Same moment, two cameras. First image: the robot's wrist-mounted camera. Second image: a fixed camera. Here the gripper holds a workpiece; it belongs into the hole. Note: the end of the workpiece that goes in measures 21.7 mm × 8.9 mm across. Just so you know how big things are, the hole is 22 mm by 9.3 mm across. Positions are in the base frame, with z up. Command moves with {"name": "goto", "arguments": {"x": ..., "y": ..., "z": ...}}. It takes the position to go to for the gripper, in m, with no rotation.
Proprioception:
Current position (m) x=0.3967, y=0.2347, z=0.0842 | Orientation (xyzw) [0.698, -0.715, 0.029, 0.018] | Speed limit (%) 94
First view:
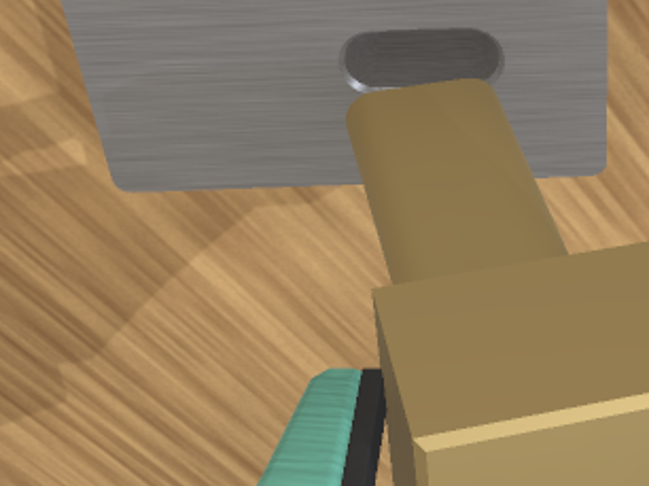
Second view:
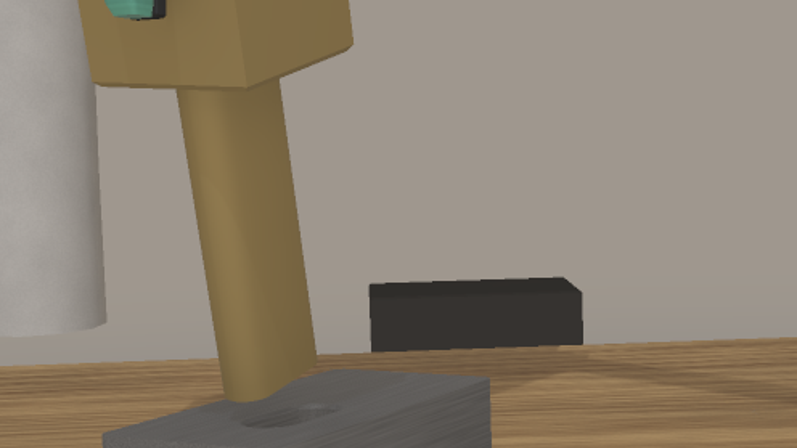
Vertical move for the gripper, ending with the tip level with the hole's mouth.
{"name": "goto", "arguments": {"x": 0.3967, "y": 0.2347, "z": 0.0778}}
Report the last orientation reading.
[0.698, -0.715, 0.029, 0.018]
